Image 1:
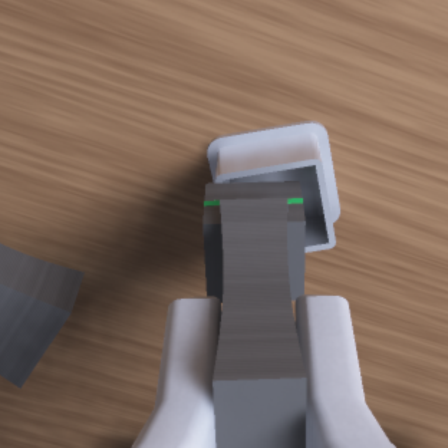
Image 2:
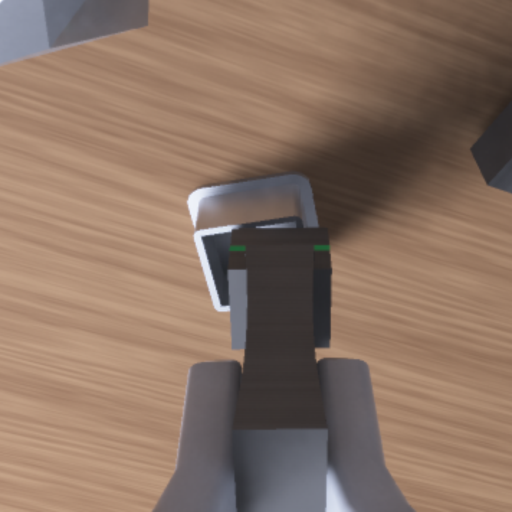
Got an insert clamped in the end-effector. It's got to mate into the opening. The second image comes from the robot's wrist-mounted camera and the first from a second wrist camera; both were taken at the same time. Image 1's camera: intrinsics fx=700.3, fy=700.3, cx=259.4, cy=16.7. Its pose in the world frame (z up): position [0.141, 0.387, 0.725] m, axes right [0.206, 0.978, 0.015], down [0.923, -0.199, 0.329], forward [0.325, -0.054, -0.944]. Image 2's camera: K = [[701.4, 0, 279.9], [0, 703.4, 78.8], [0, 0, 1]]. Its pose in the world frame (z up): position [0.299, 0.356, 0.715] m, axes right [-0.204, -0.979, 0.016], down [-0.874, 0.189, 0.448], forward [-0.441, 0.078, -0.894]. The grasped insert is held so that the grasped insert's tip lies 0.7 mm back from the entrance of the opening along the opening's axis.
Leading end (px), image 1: (253, 218)
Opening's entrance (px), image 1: (276, 212)
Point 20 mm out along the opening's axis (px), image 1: (281, 289)
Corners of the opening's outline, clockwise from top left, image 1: (222, 180), (315, 164), (329, 243), (239, 257)
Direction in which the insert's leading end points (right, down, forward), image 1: [-0.03, -0.38, 0.93]
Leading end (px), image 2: (280, 264)
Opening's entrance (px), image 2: (256, 265)
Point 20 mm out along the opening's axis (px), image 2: (255, 354)
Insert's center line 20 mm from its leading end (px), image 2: (280, 349)
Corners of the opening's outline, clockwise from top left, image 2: (200, 236), (295, 221), (310, 293), (221, 306)
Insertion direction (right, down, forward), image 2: [-0.02, -0.45, 0.89]
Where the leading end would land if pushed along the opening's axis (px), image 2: (280, 261)
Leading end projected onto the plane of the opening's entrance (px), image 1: (253, 216)
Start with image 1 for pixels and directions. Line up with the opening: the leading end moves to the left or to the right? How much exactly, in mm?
Right, 4.2 mm
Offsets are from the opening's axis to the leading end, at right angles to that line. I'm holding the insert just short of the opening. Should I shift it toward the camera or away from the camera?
I should shift it toward the camera.
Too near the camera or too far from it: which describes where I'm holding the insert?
Too far from it.
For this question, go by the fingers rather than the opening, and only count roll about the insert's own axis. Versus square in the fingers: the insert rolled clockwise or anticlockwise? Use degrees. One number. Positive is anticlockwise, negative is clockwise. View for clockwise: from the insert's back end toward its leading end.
0
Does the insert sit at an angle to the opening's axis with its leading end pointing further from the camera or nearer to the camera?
Nearer
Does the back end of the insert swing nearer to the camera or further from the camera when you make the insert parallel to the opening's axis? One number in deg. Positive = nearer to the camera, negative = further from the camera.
3
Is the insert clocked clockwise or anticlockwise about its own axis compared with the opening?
Clockwise
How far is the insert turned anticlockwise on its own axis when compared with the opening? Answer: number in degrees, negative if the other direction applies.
-9
